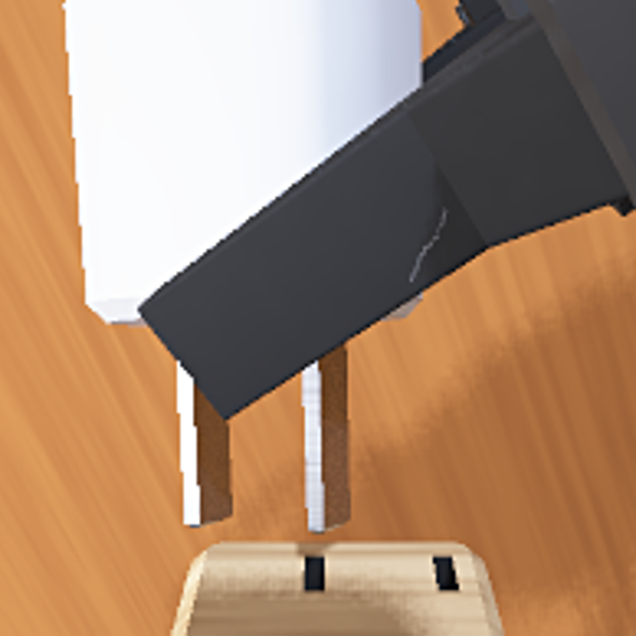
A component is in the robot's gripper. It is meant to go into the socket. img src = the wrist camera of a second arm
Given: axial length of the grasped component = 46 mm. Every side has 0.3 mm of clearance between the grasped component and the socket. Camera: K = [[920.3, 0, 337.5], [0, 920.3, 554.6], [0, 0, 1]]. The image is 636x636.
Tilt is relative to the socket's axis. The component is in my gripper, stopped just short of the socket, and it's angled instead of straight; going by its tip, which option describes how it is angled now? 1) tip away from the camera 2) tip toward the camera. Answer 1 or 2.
2
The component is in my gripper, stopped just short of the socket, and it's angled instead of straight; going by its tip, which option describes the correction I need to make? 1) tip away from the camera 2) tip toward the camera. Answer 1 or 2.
1
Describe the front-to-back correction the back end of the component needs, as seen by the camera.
Leaning toward the camera
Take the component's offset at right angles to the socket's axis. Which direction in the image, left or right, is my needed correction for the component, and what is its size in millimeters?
Right, 10.6 mm
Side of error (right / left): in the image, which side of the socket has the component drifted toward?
Left
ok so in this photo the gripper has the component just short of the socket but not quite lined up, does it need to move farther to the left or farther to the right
farther to the right
